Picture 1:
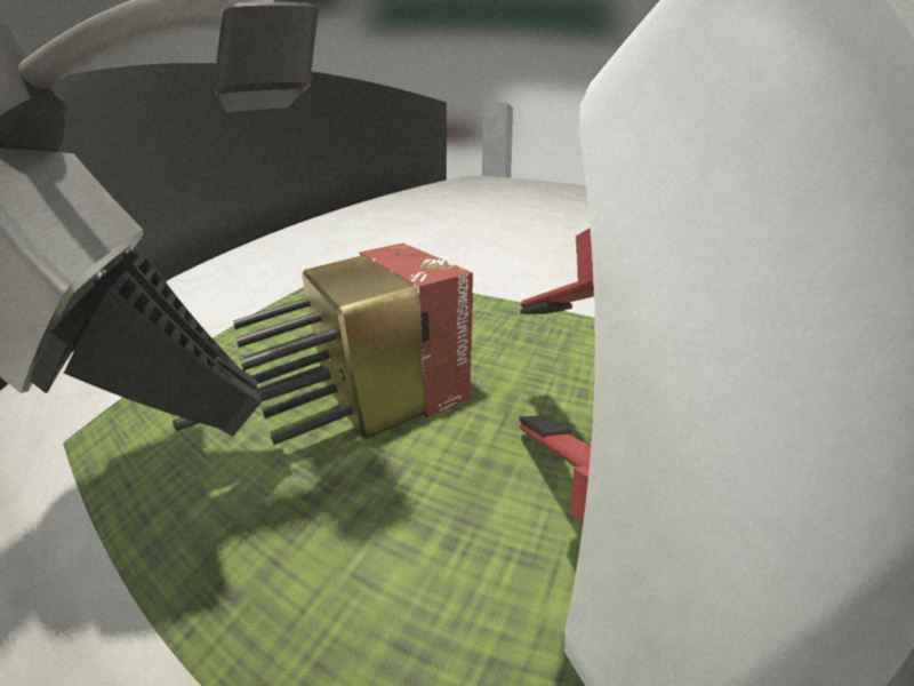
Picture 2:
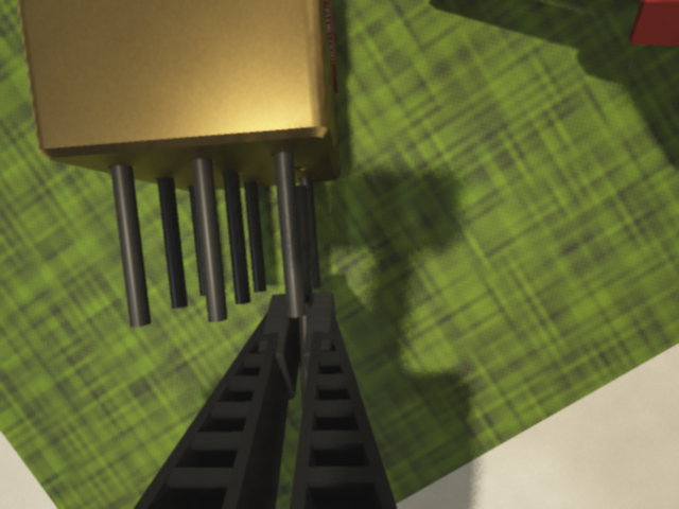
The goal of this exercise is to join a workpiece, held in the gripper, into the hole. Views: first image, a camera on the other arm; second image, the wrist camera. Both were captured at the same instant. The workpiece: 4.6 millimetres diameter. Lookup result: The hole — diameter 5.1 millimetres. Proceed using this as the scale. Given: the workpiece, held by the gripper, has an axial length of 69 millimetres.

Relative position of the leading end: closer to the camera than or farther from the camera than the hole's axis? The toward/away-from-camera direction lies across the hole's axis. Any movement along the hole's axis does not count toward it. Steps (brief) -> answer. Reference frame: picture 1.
Picture 1: leading end at x=329, y=373, hole at x=342, y=374
Picture 2: leading end at x=298, y=186, hole at x=296, y=168
Let g be the gap along the axis, d the offset away from picture 1's camera, and s the offset downward in picture 1
s ≈ -2.3 mm
In picture 1 it looks 4.9 mm out along the axis: 0.98 g + 0.2 d = 4.9
In picture 2 it looks 0.1 mm across the axis (right is positive): -0.73 d + 0.68 s = 0.1
Solving: g = 5.5 mm, d = -2.3 mm
So: closer
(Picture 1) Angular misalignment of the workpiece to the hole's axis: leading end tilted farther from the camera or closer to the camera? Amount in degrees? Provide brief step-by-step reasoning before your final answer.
If it were straight, the workpiece would be seen about 80° from end-on
It's seen about 81° from end-on
Its tail end leans 81 - 80 = 1° farther from the camera, so its leading end points closer to the camera
So: 1 degree closer
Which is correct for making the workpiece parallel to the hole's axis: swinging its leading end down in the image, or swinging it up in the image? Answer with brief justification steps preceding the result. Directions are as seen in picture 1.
Leading end at x=329, y=373
50 mm back along its center line: x=215, y=411
If it were straight, that would be at x=216, y=415
The difference has a component of 3.6 px up in the image
At about 2.6 px/mm, that's 3.6 / 2.6 = 1.4 mm
Its tail end leans asin(1.4 / 50) = 2° that way, so its leading end points down in the image
So: up
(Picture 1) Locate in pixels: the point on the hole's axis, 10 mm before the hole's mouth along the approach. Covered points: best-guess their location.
x=320, y=382
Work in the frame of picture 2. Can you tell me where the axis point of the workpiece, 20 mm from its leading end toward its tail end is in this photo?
x=302, y=257
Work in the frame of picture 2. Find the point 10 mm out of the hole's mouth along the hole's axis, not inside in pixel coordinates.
x=299, y=203
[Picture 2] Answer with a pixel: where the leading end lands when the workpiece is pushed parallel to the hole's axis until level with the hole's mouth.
x=297, y=166
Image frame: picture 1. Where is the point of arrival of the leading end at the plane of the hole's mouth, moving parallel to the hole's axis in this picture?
x=341, y=369
